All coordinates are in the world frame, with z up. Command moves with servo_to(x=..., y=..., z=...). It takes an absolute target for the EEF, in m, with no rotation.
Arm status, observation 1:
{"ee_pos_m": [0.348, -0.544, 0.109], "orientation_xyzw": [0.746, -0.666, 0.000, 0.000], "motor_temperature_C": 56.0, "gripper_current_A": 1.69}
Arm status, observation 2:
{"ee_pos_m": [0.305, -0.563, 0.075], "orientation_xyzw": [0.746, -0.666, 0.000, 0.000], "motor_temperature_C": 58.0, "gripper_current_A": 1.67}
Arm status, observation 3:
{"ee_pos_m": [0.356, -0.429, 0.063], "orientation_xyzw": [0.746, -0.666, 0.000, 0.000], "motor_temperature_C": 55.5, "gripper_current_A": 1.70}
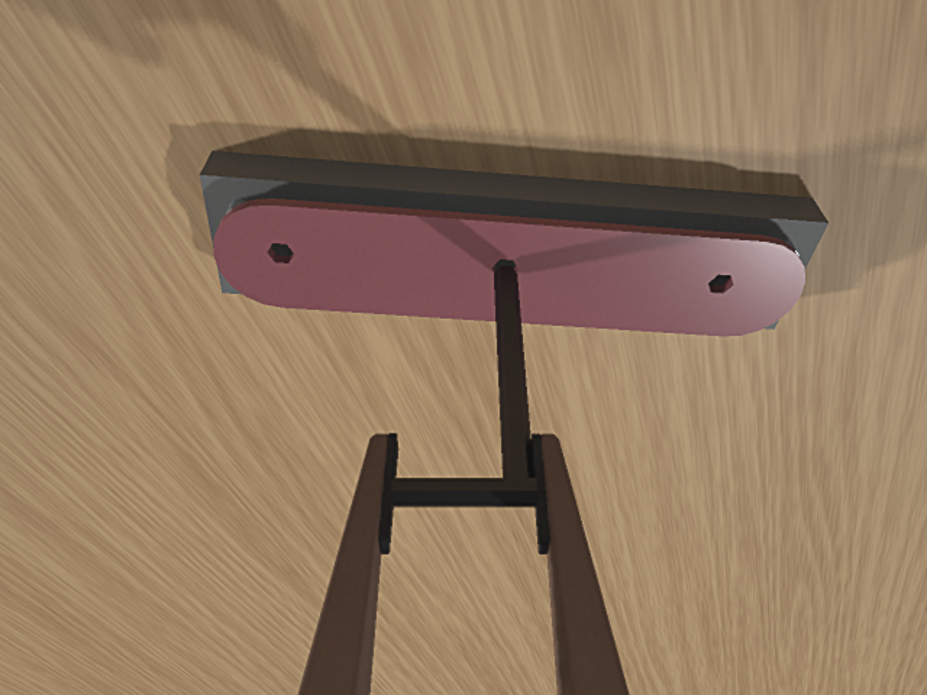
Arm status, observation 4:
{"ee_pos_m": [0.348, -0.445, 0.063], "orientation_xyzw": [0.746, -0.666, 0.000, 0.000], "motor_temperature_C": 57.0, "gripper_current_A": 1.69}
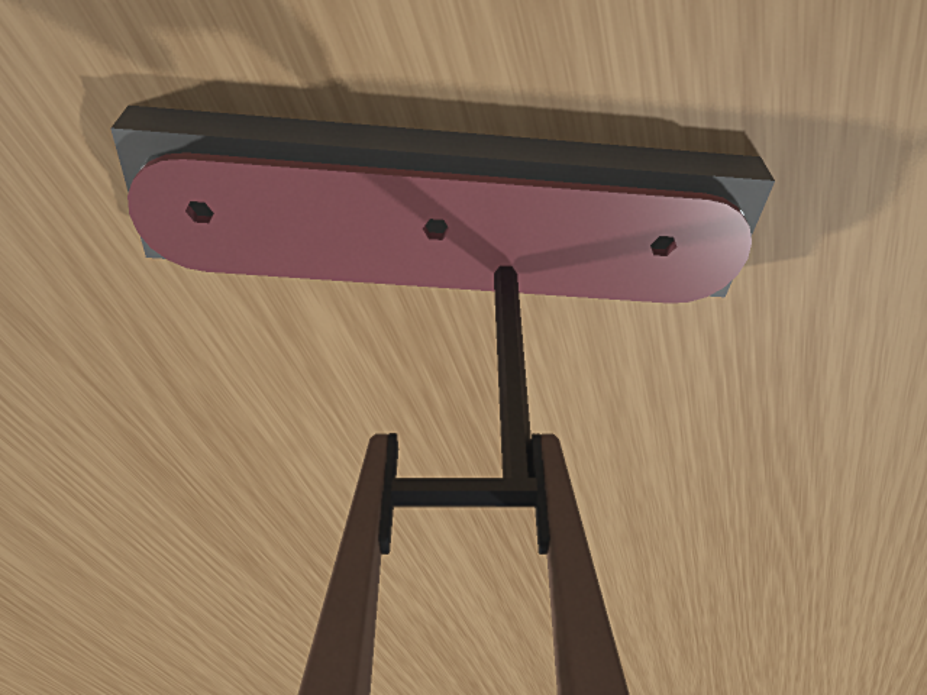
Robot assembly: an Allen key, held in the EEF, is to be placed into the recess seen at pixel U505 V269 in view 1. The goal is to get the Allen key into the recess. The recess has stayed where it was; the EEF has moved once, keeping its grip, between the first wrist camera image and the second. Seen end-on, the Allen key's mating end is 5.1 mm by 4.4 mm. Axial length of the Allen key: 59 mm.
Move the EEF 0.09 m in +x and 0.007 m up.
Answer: servo_to(x=0.438, y=-0.445, z=0.070)

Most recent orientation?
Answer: [0.746, -0.666, 0.000, 0.000]
